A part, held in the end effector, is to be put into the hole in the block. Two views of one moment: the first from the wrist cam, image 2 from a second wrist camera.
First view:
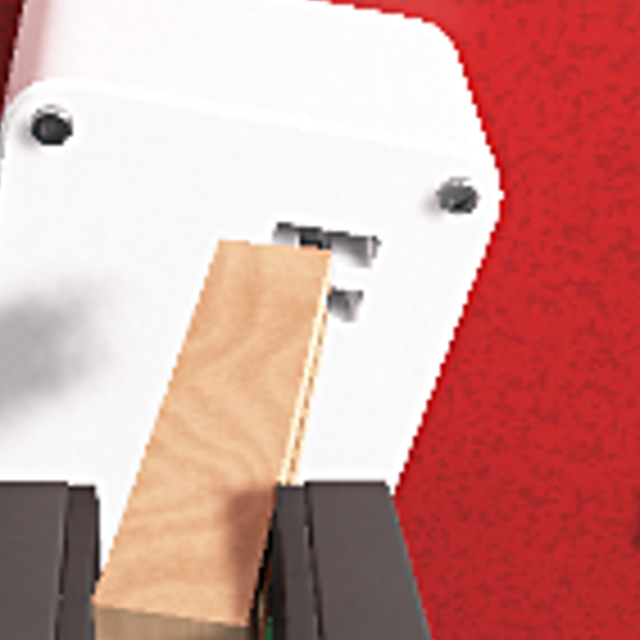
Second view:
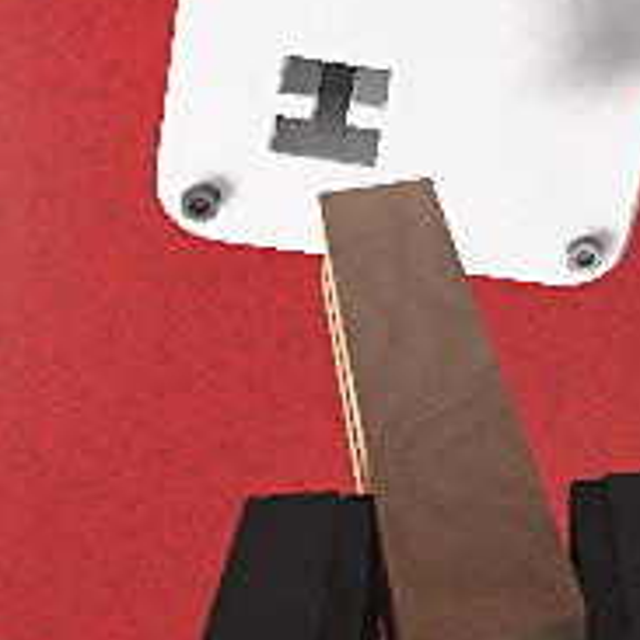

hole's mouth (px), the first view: (314, 274)
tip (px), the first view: (273, 292)
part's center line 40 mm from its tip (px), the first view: (201, 552)
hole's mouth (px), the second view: (331, 111)
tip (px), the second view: (377, 233)
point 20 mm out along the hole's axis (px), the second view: (311, 203)
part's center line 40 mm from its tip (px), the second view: (456, 538)
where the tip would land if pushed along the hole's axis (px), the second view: (384, 167)
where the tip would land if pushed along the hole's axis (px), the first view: (266, 220)
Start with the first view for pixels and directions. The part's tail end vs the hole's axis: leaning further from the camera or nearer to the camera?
nearer
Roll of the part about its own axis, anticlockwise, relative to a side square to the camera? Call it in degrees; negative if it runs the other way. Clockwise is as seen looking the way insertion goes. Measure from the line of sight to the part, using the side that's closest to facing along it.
11.3
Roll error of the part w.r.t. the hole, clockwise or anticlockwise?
anticlockwise
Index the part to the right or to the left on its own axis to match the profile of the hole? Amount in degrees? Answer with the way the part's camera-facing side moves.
right, 11.7 degrees
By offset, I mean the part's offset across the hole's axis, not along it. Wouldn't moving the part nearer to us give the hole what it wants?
No
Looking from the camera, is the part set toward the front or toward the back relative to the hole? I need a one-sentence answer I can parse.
It is set toward the front.
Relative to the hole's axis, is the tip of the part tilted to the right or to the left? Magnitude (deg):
right, 11.2 degrees
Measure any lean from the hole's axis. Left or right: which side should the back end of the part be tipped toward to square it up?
Right
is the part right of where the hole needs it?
no
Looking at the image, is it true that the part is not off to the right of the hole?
Yes
